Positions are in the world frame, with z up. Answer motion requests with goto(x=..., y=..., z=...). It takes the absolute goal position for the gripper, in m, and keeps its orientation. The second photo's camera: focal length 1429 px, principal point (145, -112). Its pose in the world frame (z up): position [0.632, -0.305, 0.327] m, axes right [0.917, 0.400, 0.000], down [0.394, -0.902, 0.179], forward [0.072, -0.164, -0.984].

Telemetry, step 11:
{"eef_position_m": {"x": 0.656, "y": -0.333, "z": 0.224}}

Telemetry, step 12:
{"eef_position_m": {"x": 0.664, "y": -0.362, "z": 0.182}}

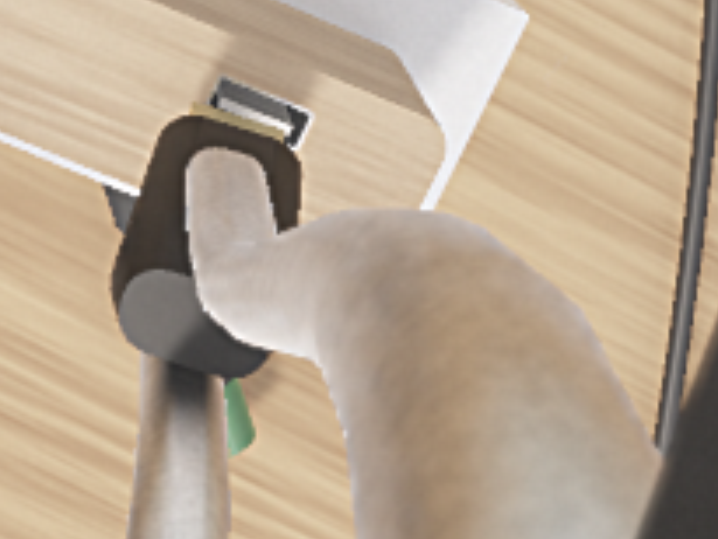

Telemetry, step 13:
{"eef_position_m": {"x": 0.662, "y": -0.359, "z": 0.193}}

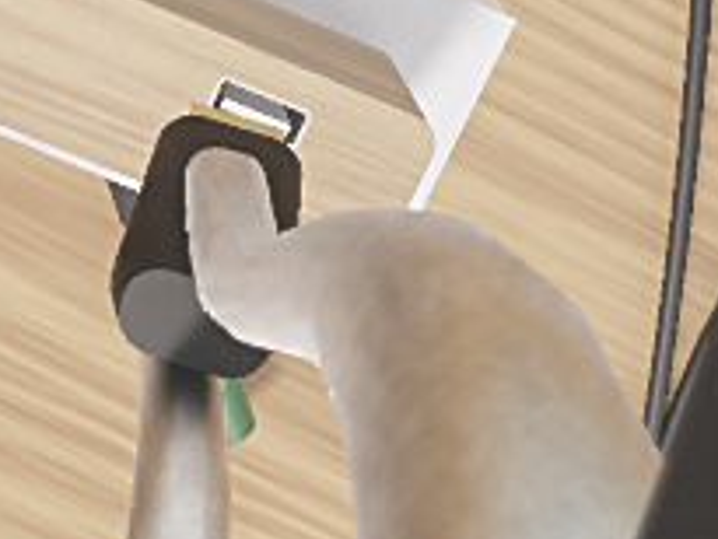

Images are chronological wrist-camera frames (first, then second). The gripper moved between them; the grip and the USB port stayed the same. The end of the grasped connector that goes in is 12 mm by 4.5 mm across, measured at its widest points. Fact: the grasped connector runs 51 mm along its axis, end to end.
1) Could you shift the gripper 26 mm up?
goto(x=0.662, y=-0.359, z=0.219)
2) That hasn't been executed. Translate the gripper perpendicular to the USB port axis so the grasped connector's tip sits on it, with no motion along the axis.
goto(x=0.667, y=-0.359, z=0.193)
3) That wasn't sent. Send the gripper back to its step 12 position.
goto(x=0.664, y=-0.362, z=0.182)
